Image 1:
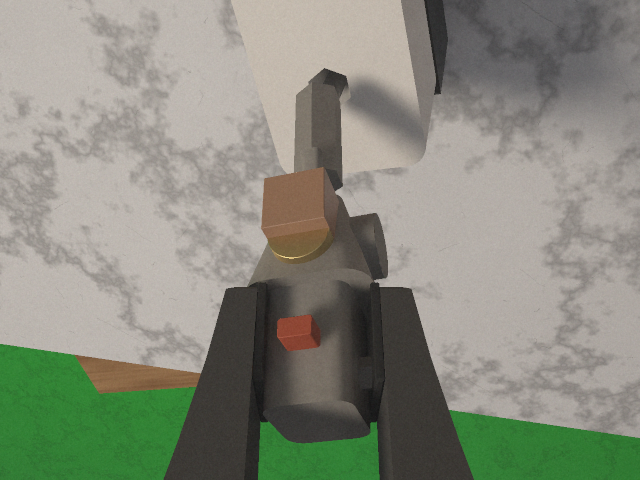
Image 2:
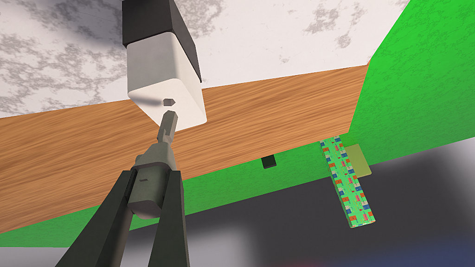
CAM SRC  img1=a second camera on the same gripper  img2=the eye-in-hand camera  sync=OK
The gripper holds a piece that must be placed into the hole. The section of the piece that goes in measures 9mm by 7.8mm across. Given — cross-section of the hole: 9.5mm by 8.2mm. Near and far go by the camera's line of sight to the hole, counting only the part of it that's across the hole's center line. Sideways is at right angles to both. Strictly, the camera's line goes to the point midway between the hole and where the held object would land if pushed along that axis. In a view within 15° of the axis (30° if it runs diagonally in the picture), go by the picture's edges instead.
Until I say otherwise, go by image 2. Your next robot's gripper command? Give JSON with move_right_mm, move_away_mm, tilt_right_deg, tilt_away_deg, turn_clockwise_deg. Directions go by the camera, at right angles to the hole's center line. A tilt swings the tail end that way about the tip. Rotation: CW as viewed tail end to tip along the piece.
{"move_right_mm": -0.9, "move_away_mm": -1.7, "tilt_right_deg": 13, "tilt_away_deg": 18, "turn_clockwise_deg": 0}

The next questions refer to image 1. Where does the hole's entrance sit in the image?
(329, 89)

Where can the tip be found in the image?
(318, 97)

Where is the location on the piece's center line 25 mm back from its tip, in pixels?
(318, 197)

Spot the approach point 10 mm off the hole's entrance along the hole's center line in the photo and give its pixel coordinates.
(320, 109)

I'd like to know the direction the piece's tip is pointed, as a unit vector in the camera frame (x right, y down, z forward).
[0.00, -0.81, 0.59]

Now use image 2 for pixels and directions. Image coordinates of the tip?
(171, 115)

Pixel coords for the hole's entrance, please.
(168, 102)

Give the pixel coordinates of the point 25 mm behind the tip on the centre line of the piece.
(163, 144)

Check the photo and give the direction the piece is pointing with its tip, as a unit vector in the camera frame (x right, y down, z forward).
[-0.02, -0.69, 0.73]

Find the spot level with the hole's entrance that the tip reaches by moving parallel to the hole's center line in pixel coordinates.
(169, 104)

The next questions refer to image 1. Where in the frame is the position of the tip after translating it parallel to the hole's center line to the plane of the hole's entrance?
(326, 80)
